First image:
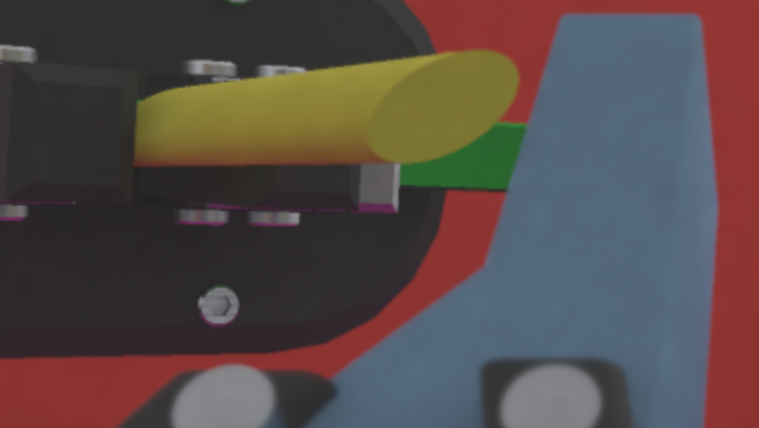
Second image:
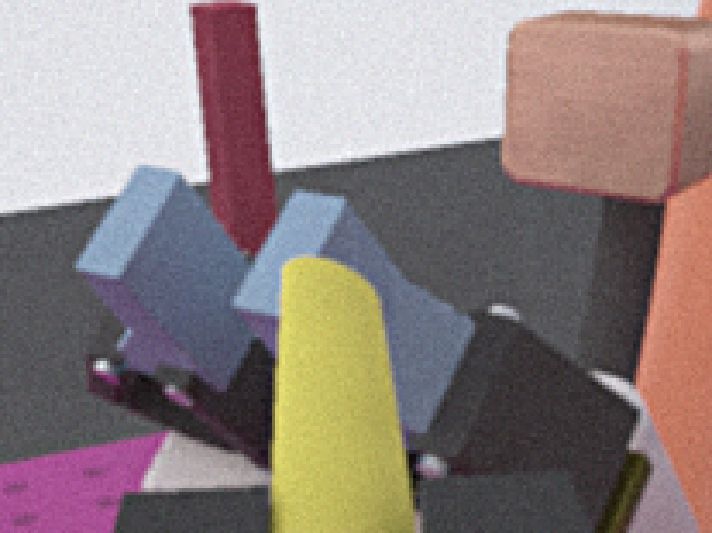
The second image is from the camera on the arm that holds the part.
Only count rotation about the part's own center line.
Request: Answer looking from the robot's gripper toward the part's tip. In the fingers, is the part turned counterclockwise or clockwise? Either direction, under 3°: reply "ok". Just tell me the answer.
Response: clockwise
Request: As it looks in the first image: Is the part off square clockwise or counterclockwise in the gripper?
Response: counterclockwise
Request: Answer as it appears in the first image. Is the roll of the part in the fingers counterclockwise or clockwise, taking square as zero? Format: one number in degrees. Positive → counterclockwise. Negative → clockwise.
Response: +30
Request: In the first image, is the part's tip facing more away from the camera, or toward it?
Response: toward
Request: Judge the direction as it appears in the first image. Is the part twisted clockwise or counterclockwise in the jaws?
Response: counterclockwise
